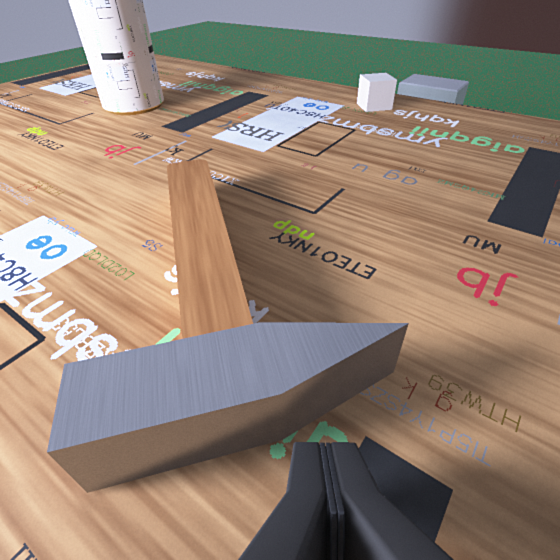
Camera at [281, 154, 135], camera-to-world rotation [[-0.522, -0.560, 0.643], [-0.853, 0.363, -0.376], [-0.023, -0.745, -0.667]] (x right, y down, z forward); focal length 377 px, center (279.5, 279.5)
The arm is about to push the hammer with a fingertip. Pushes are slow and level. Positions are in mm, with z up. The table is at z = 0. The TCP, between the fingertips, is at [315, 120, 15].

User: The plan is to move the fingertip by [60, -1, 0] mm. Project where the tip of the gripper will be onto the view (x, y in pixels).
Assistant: [238, 340]

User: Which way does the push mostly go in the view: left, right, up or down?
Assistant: up

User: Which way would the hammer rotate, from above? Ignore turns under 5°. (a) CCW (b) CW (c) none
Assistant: a
